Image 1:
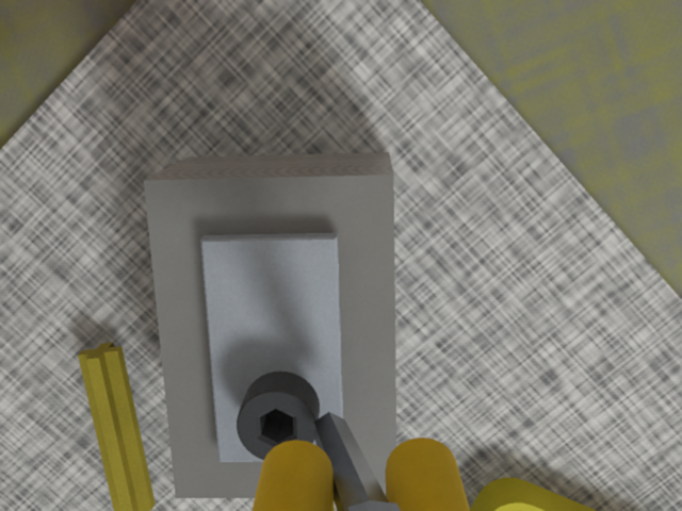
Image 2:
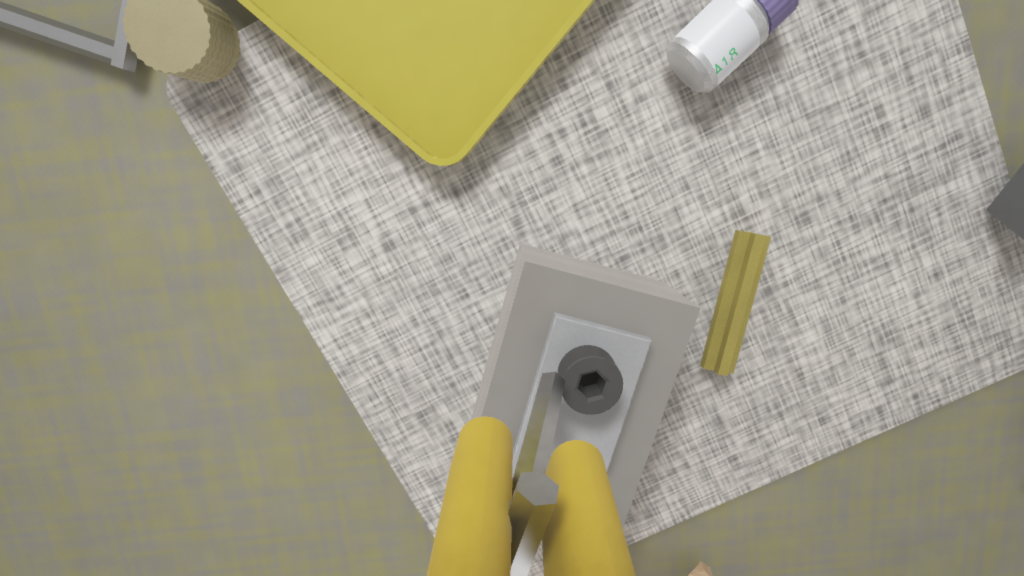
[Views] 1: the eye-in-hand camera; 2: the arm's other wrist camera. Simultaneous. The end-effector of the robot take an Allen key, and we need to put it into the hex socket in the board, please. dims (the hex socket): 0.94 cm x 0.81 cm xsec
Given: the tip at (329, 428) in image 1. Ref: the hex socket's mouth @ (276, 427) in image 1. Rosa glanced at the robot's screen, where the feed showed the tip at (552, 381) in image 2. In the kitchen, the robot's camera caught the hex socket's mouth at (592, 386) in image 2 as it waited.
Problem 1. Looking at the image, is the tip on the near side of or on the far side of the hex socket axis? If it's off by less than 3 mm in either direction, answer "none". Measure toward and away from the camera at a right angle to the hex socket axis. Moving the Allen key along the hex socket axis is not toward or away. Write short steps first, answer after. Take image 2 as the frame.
Image 2: tip at (552, 381), hex socket at (592, 386)
Image 1: tip at (329, 428), hex socket at (276, 427)
Let g be the gap along the axis, d the offset away from image 2's camera, and s the offset to the right in image 2
s ≈ -11.4 mm
In image 2 it looks -5.9 mm out along the axis: 0.41 g + 0.91 d + 0.07 s = -5.9
In image 1 it looks -2.7 mm out along the axis: 0.49 g - 0.56 d + 0.67 s = -2.7
Solving: g = 2.4 mm, d = -6.7 mm
Answer: near side
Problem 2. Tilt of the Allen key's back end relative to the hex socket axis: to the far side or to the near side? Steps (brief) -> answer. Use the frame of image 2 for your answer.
Tip at (552, 381)
50 mm back along its center line: (523, 502)
If it were straight, that would be at (573, 466)
The difference has a component of 24.1 px to the far side
At about 3.98 px/mm, that's 24.1 / 3.98 = 6.1 mm
Its back end leans asin(6.1 / 50) = 7° that way, so its tip points to the near side
Answer: far side
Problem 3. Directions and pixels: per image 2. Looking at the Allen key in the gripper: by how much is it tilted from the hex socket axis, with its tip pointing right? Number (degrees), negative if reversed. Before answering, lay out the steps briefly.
Tip at (552, 381)
50 mm back along its center line: (523, 502)
If it were straight, that would be at (573, 466)
The difference has a component of 60.2 px left
At about 4.39 px/mm, that's 60.2 / 4.39 = 13.7 mm
Its back end leans asin(13.7 / 50) = 16° that way, so its tip points right
Answer: 16
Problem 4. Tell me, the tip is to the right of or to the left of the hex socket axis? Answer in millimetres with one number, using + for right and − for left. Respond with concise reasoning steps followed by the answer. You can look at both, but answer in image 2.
Tip at (552, 381), hex socket at (592, 386)
Gap along the axis ≈ 2.5 mm
Pushed straight in, it lands at (551, 378)
Its miss has a component of 36.3 px left
Scale that way ≈ 3.17 px/mm
Offset = 36.3 / 3.17 = 11.5 mm
Answer: -11.5
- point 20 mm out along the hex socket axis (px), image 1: (265, 472)
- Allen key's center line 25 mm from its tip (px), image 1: (341, 457)
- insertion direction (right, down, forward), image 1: [0.04, -0.26, 0.96]
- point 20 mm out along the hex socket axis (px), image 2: (604, 413)
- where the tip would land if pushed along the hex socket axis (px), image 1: (330, 424)
